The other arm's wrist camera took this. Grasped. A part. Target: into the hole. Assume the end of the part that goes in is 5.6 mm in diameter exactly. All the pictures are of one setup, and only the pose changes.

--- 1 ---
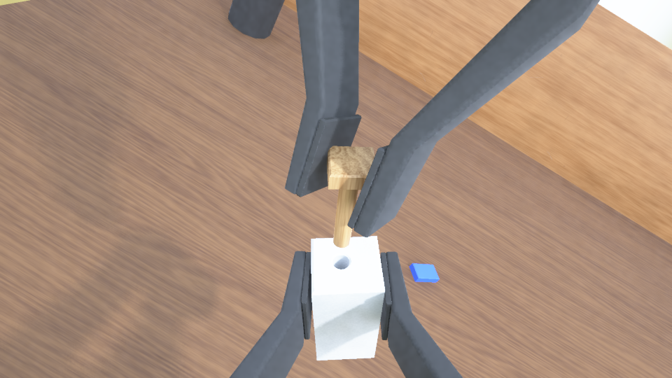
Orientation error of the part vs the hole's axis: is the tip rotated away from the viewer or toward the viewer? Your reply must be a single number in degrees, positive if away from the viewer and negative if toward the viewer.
-2
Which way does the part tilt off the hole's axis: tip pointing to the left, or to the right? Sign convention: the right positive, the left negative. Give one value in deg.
-4
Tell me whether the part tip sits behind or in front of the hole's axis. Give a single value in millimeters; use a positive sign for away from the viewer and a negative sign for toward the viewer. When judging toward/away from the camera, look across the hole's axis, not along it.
0
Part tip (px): (341, 241)
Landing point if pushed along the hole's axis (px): (341, 261)
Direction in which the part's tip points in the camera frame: [-0.08, 0.72, 0.69]
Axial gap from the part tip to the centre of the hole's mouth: 12 mm

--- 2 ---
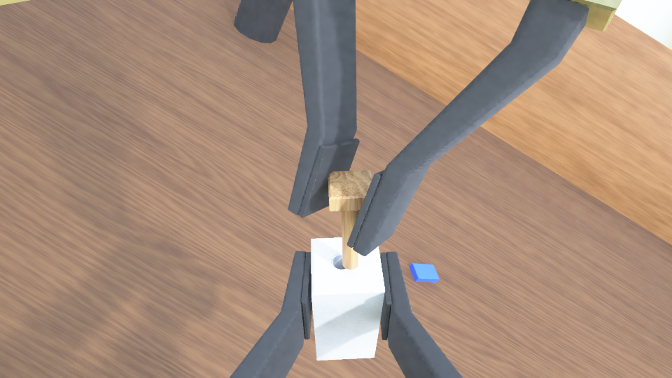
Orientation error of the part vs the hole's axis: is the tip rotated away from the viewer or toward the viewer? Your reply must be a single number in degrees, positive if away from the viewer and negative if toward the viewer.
-7
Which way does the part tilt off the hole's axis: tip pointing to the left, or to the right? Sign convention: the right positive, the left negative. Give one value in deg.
1
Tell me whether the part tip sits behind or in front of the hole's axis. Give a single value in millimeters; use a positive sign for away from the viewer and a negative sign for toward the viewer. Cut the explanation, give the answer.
-2
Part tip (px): (350, 263)
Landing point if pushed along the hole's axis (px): (350, 266)
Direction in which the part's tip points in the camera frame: [0.02, 0.79, 0.62]
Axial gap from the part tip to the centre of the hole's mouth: 2 mm

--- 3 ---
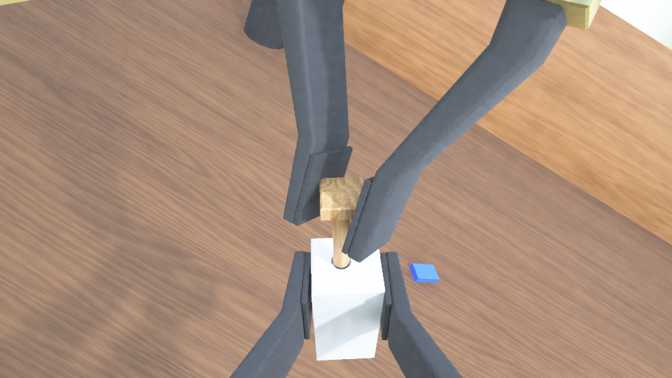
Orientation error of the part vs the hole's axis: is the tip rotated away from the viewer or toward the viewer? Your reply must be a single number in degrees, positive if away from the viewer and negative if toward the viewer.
0
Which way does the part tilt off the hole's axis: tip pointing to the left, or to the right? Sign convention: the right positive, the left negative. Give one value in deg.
0
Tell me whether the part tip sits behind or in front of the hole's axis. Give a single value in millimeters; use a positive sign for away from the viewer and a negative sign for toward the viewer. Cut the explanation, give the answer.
0
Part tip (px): (341, 260)
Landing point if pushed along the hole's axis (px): (341, 261)
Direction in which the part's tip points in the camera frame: [0.00, 0.70, 0.71]
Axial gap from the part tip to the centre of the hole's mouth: 0 mm

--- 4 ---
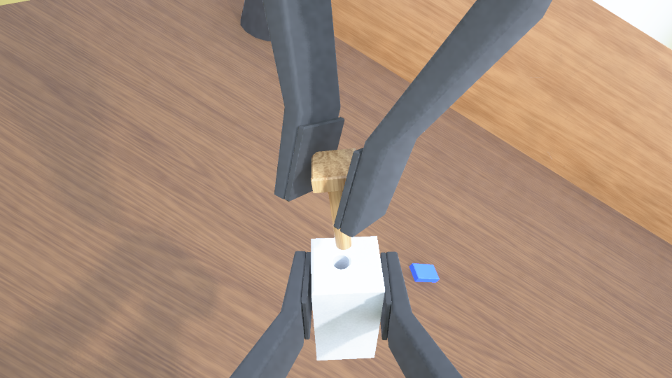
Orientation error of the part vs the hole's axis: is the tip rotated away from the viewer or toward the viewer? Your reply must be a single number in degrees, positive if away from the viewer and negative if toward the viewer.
-3
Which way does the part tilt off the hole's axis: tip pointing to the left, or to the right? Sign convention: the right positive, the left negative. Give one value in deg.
5
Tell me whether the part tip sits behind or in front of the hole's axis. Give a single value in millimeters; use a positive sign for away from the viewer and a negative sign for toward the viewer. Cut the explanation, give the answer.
1
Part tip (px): (343, 243)
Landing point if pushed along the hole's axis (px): (343, 258)
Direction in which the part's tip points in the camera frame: [0.09, 0.74, 0.66]
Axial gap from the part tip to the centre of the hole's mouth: 9 mm

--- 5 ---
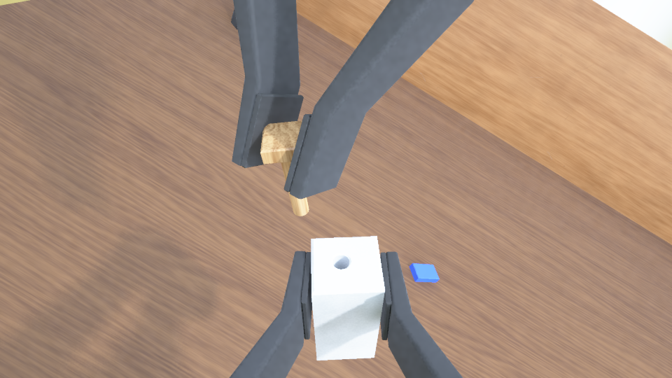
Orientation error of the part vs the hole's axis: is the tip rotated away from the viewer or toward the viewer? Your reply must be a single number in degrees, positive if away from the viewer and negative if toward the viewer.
2
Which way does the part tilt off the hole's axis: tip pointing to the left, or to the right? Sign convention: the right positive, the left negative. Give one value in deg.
5
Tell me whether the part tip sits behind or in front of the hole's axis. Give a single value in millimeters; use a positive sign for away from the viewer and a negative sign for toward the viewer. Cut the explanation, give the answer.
15
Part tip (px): (301, 210)
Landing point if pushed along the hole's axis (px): (302, 229)
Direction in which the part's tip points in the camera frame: [0.08, 0.68, 0.73]
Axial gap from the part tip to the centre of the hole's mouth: 11 mm

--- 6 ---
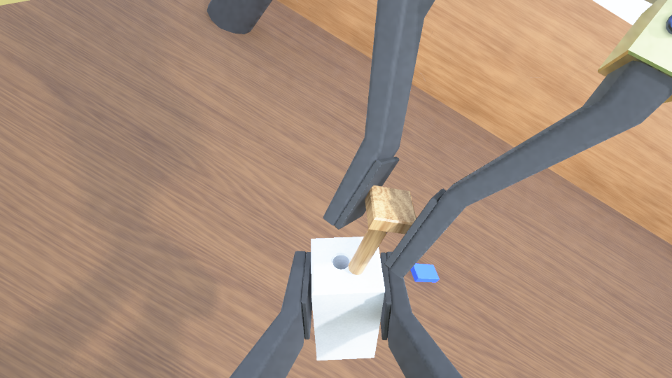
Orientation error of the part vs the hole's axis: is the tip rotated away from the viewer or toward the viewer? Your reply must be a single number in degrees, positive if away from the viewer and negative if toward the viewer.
0
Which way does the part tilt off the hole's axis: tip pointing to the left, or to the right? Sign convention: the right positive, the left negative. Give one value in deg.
-16
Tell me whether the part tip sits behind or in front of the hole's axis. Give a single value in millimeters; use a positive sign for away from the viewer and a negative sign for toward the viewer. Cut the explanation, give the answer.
-3
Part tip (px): (355, 267)
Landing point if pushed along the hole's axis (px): (355, 269)
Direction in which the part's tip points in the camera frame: [-0.27, 0.66, 0.70]
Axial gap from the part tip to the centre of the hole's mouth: 1 mm
